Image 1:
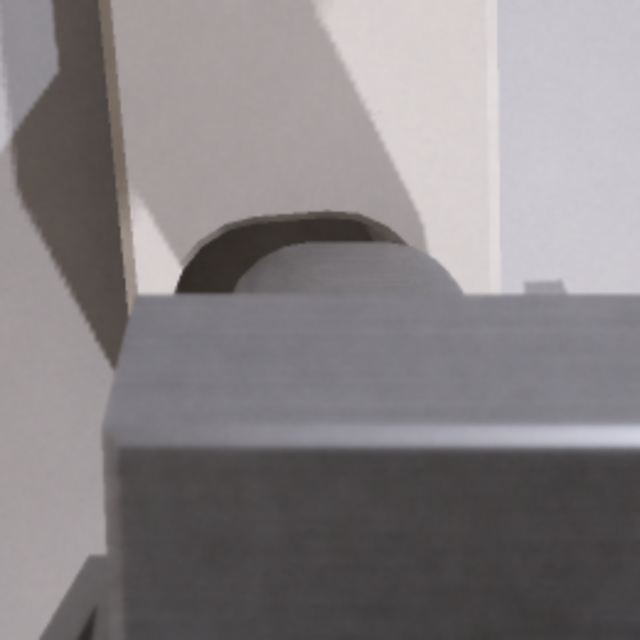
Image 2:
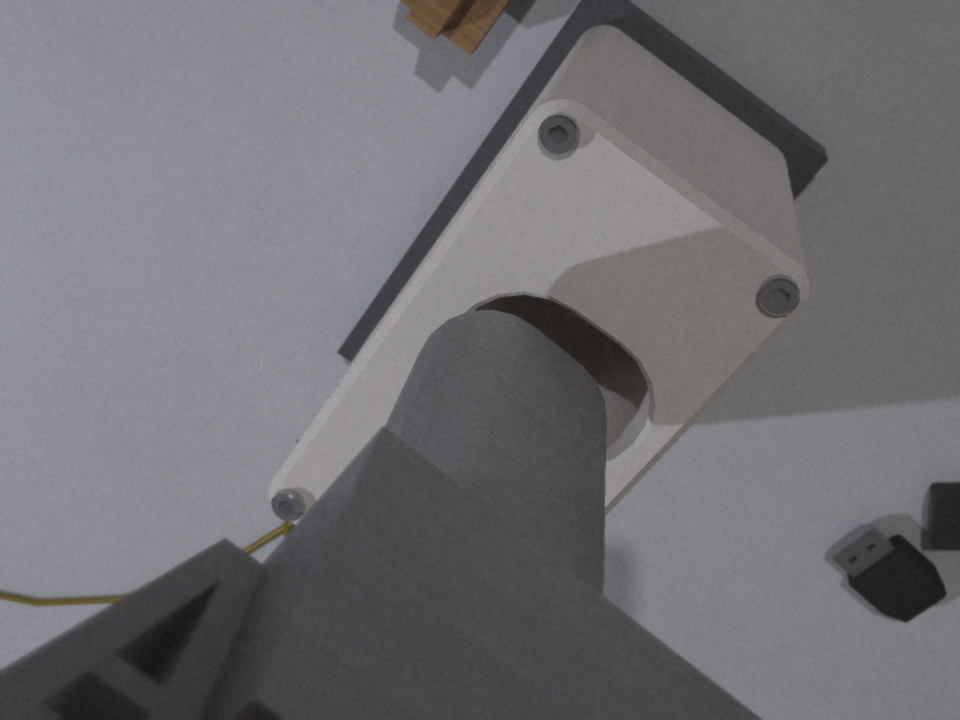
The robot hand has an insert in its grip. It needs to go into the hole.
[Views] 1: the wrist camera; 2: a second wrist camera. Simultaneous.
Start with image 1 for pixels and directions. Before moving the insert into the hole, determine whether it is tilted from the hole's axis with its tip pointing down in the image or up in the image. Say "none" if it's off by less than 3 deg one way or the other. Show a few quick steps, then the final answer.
Tip at [344, 331]
50 mm back along its center line: [376, 437]
If it were straight, that would be at [381, 385]
The difference has a component of 52.4 px down in the image
At about 8.88 px/mm, that's 52.4 / 8.88 = 5.9 mm
Its back end leans asin(5.9 / 50) = 7° that way, so its tip points up in the image
Answer: up
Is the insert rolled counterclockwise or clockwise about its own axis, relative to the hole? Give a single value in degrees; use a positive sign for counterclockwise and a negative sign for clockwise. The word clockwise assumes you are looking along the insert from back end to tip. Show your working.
Across its tip, its midline runs from [232, 331] to [456, 331]
Matched to the hole, that would run from [232, 339] to [457, 322]
So it's rolled about 4° clockwise
Answer: -4
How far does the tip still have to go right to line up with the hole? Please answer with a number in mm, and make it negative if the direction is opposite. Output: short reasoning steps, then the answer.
Tip at [344, 331], hole at [298, 321]
Gap along the axis ≈ 11.5 mm
Pushed straight in, it lands at [338, 321]
Its miss has a component of 40.3 px right
Scale that way ≈ 6.63 px/mm
Offset = 40.3 / 6.63 = 6.1 mm
Answer: -6.1
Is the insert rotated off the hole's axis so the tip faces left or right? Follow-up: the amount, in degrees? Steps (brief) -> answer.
Tip at [344, 331]
50 mm back along its center line: [376, 437]
If it were straight, that would be at [381, 385]
The difference has a component of 3.5 px left
At about 8.87 px/mm, that's 3.5 / 8.87 = 0.4 mm
Its back end leans asin(0.4 / 50) = 0° that way
Answer: 0 deg
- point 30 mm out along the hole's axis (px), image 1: [310, 348]
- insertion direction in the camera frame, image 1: [-0.01, -0.33, 0.94]
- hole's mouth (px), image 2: [546, 386]
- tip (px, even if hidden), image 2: [510, 395]
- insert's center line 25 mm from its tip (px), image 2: [496, 459]
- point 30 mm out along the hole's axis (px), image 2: [520, 473]
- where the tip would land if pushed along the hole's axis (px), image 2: [521, 366]
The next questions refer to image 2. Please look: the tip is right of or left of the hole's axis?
left
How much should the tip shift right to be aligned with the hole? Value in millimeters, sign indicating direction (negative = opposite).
5.6
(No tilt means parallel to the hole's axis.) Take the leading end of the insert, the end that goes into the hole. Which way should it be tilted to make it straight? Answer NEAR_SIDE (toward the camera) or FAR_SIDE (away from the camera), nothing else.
NEAR_SIDE
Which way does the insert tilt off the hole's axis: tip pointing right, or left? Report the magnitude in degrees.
3 deg left
